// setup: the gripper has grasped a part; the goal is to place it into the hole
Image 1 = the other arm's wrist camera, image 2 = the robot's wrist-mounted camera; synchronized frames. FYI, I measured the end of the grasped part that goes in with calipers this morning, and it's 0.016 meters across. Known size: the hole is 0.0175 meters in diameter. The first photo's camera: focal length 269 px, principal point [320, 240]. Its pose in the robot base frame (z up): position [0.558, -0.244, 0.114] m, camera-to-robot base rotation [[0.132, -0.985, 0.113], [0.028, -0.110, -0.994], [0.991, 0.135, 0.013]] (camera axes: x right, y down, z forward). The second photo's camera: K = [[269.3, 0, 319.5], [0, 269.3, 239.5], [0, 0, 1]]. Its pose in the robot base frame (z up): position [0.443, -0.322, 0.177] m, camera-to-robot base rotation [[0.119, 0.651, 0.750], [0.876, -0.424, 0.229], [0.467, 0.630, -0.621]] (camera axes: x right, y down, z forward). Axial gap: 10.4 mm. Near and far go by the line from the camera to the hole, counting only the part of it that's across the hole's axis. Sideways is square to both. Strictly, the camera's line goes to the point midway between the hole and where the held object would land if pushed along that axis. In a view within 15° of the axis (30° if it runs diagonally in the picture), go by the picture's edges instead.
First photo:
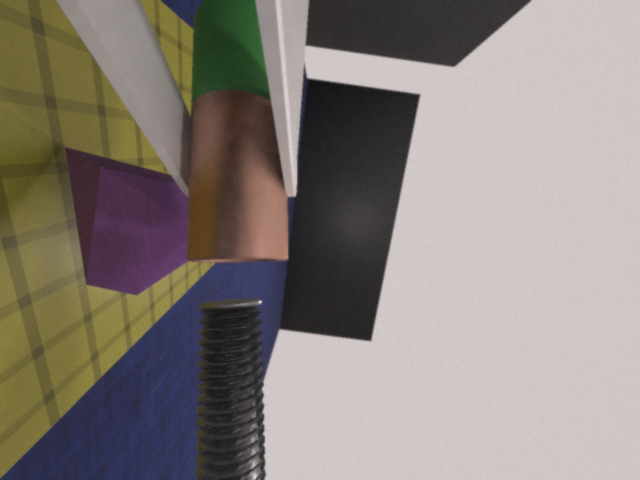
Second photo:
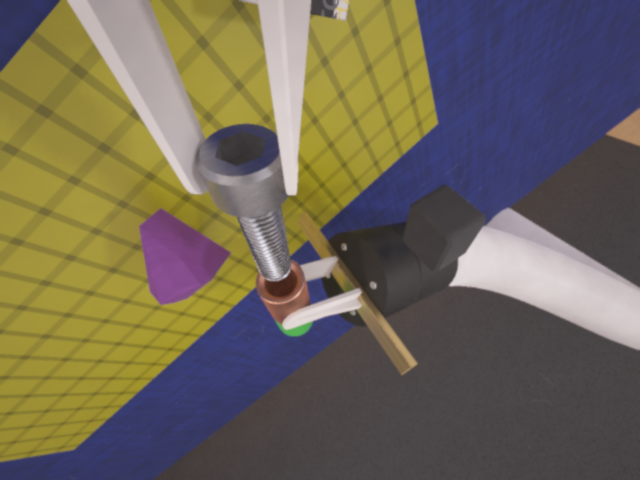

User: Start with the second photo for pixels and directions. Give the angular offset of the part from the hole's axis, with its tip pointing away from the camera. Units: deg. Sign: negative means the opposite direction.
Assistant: 1

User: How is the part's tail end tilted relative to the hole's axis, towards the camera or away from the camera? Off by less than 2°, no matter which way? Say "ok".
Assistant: ok

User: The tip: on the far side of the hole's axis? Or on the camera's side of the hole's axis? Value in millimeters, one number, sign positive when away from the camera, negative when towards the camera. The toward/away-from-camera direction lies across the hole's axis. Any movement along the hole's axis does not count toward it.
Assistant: 2

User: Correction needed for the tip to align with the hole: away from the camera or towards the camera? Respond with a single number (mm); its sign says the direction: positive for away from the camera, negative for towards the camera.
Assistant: -2

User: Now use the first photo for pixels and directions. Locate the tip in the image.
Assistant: [231, 300]

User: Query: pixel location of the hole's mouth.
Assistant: [239, 260]

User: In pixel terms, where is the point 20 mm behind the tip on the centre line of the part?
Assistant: [231, 383]

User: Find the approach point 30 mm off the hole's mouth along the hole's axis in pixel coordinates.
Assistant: [238, 379]

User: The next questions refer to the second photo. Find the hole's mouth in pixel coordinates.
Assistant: [280, 279]

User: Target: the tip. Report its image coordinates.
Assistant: [275, 266]

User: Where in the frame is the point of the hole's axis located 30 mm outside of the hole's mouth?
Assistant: [268, 249]

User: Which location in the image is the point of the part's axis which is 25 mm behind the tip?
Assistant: [267, 238]

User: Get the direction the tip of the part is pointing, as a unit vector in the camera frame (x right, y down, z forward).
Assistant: [0.00, 0.54, 0.84]

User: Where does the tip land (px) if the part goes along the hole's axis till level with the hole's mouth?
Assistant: [279, 276]

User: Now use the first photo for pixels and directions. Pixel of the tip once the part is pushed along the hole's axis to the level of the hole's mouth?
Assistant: [231, 260]

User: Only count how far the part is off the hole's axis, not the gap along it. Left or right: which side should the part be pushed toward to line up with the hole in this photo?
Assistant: right

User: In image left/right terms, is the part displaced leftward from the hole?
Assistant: Yes
